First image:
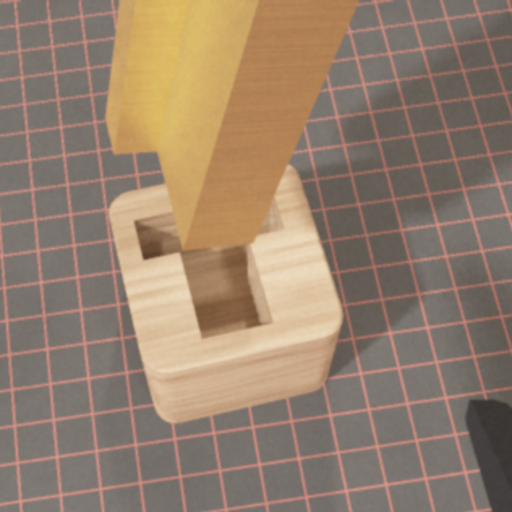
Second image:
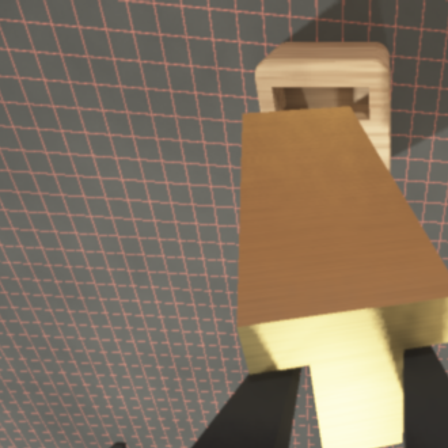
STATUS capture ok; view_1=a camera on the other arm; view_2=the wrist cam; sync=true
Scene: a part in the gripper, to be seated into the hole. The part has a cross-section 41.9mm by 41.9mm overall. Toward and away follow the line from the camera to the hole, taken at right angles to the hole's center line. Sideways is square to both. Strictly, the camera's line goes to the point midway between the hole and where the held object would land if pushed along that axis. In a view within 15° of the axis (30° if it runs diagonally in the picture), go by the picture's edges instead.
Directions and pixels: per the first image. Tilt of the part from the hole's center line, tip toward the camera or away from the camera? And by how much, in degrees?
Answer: 2 degrees toward

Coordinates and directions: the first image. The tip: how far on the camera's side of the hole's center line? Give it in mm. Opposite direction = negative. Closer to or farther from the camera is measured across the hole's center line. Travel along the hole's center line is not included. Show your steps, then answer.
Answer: The first image: tip at [199, 178], hole at [220, 266]
The second image: tip at [303, 162], hole at [324, 136]
Let g be the gap along the axis, d the offset away from the first image's camera, and s the offset to the right in the first image
s ≈ -4.4 mm
In the first image it looks 22.9 mm out along the axis: 0.49 g + 0.87 d + 0.01 s = 22.9
In the second image it looks 12.9 mm out along the axis: 0.32 g - 0.92 d - 0.2 s = 12.9
Solving: g = 43.3 mm, d = 2.0 mm
=> -2.0

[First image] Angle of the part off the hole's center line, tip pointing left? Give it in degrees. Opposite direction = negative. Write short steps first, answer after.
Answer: Tip at [199, 178]
50 mm back along its center line: [243, 30]
If it were straight, that would be at [190, 35]
The difference has a component of 53.4 px right
At about 4.82 px/mm, that's 53.4 / 4.82 = 11.1 mm
Its back end leans asin(11.1 / 50) = 13° that way, so its tip points left
=> +13
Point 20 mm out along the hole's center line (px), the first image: [218, 231]
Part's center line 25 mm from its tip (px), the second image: [309, 186]
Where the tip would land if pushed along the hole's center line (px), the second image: [316, 130]
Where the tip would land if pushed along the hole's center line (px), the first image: [205, 260]

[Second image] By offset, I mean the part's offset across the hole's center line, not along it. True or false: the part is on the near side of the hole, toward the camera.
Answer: True
